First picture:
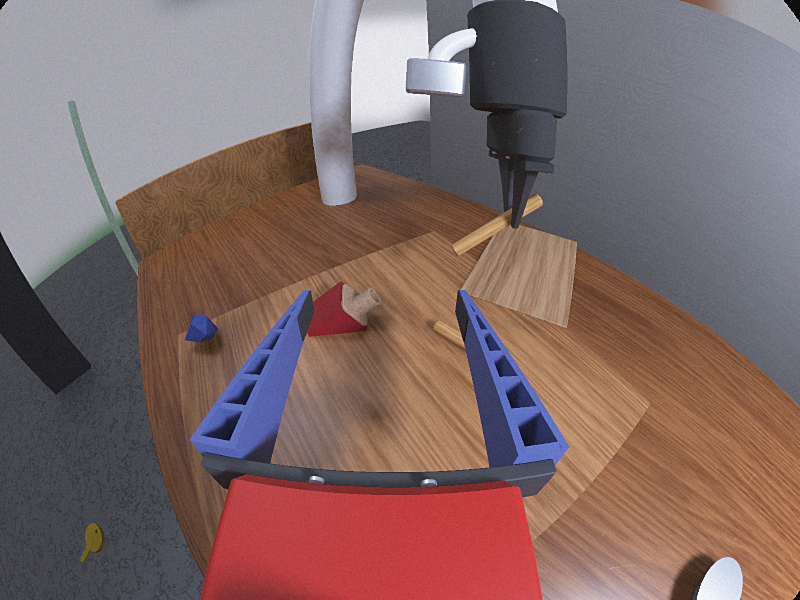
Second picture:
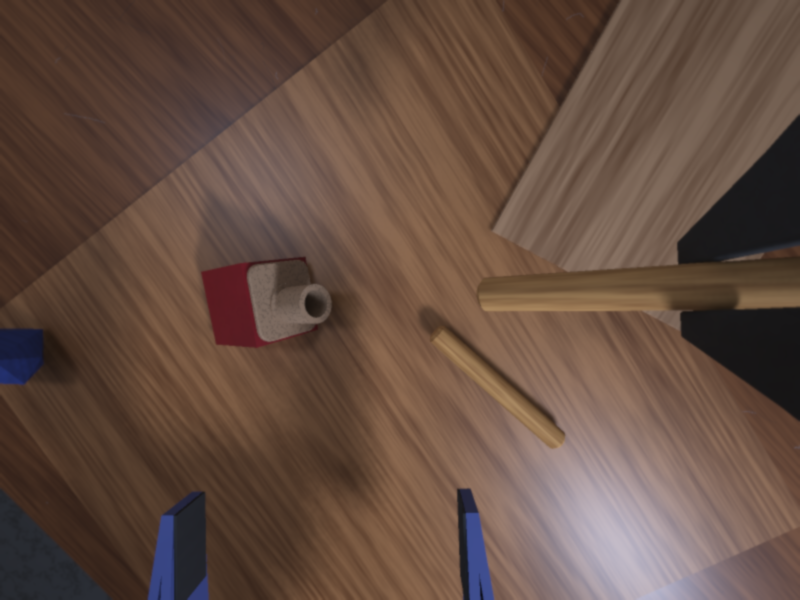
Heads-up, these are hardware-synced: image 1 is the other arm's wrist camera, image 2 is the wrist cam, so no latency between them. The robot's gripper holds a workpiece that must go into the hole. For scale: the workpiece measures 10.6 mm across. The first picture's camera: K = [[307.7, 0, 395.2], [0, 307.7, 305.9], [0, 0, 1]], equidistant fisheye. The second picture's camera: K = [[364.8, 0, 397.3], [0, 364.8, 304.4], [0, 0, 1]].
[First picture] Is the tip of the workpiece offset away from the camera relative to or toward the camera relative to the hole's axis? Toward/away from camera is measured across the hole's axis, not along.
Away
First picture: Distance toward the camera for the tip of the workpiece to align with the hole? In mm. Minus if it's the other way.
2.2
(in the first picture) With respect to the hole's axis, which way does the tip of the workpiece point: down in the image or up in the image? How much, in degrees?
Up, 1°
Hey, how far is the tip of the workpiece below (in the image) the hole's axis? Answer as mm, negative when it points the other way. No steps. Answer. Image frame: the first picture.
4.4
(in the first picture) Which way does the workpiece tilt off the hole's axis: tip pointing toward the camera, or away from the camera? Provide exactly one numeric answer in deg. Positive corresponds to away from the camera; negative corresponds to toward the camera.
1
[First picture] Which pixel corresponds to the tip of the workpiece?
(453, 251)
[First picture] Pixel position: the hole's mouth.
(374, 296)
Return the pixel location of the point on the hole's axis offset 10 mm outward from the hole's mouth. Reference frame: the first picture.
(383, 290)
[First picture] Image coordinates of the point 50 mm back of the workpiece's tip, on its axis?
(506, 218)
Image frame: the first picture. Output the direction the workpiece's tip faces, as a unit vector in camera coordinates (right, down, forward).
[-0.80, 0.48, 0.36]
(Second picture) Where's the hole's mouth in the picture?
(316, 303)
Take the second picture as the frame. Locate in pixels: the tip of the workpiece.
(481, 294)
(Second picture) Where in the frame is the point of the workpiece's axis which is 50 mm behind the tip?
(682, 287)
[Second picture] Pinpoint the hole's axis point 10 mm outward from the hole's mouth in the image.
(330, 302)
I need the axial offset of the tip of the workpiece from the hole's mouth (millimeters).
77.5 mm
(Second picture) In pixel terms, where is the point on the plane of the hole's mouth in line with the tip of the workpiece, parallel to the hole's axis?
(325, 303)
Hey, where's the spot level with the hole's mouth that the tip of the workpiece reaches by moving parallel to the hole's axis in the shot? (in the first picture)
(378, 299)
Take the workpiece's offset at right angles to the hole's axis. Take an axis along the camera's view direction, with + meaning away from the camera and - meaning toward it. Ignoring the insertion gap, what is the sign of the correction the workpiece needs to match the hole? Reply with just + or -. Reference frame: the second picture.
-
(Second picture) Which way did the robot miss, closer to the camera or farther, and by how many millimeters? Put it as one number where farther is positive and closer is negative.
+4.9 mm
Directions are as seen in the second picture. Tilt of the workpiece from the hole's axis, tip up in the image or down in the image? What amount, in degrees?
Up, 1°
